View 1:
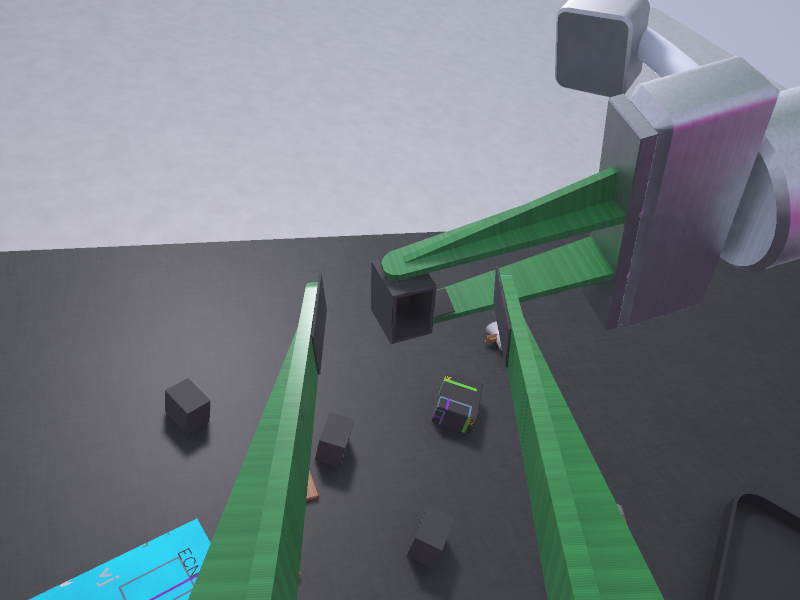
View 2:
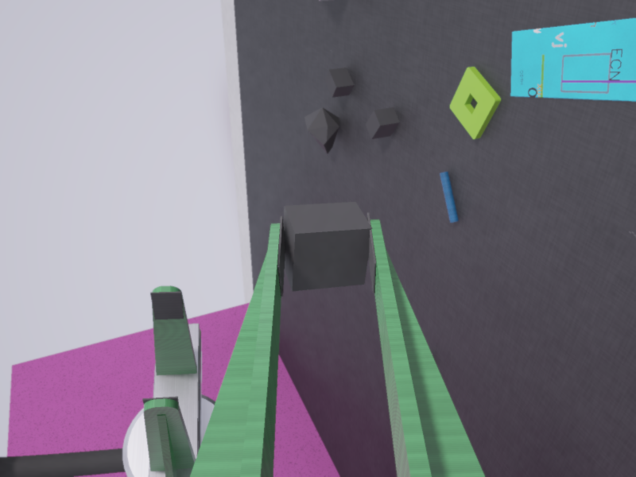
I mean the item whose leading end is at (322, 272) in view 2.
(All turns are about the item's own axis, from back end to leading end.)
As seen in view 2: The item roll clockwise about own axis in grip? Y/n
No
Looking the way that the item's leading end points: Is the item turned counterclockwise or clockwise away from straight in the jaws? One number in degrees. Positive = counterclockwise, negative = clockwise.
13
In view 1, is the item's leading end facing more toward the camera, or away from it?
Toward
